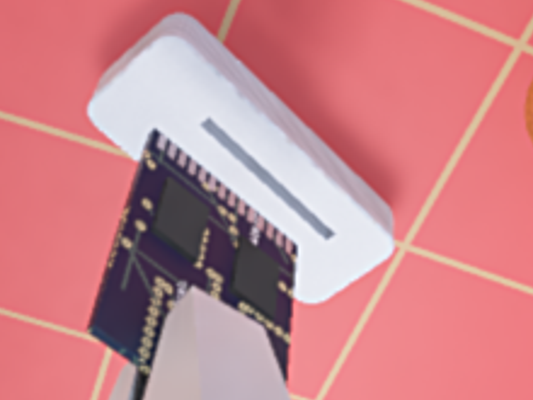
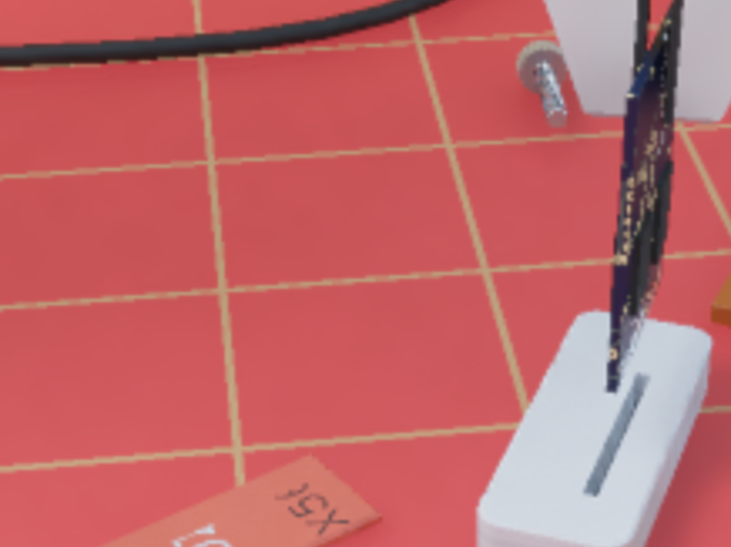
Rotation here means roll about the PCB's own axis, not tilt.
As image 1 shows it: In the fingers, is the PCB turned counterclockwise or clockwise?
Clockwise
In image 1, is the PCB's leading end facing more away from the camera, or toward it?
Away
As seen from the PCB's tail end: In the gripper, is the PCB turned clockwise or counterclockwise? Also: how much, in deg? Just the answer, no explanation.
8° clockwise
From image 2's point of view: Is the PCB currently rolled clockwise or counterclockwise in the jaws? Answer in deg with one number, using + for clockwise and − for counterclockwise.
8
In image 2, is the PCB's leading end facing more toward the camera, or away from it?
Away
